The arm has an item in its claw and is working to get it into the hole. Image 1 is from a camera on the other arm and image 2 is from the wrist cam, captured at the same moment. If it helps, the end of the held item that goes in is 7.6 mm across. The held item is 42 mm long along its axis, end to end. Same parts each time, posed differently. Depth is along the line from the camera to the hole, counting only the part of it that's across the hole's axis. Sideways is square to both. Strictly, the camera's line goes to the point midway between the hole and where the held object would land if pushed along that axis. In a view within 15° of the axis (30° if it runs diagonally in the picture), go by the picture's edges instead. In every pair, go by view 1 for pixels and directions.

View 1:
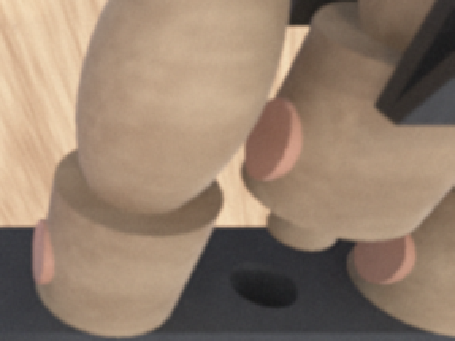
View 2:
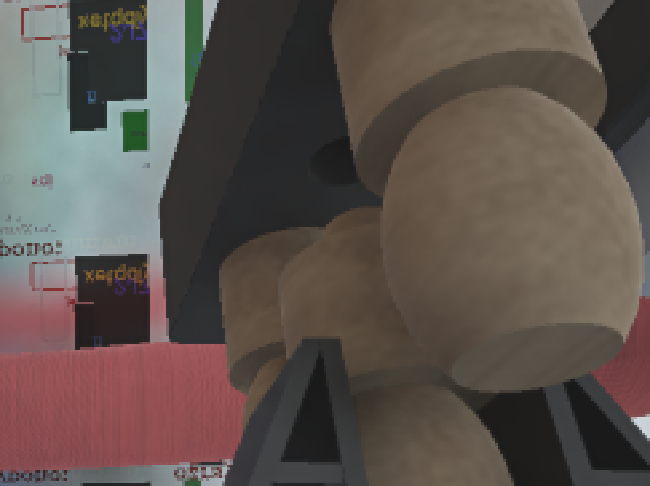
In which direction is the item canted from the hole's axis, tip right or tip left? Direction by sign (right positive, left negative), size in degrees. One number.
0
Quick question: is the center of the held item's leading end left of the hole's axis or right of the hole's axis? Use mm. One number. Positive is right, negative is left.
0.0
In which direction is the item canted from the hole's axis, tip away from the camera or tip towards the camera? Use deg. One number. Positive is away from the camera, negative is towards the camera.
0
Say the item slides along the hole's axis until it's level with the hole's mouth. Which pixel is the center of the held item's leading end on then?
[262, 284]
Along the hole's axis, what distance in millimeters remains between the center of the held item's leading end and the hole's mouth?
9.0 mm

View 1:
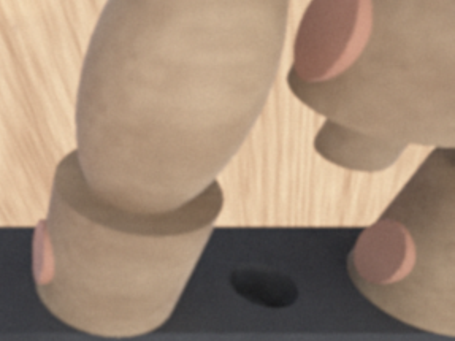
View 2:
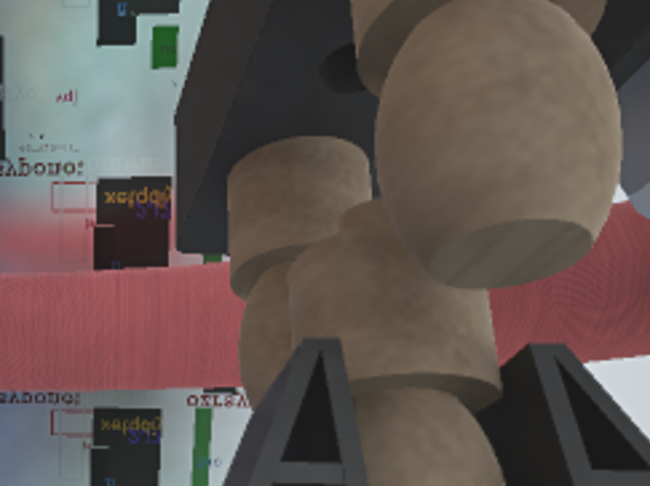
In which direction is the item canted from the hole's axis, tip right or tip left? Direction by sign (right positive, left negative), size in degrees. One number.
0
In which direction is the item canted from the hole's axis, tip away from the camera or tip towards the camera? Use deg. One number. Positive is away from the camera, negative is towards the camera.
0
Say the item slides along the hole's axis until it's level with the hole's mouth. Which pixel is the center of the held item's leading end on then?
[262, 286]
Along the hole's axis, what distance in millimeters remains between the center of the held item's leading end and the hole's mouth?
19.4 mm
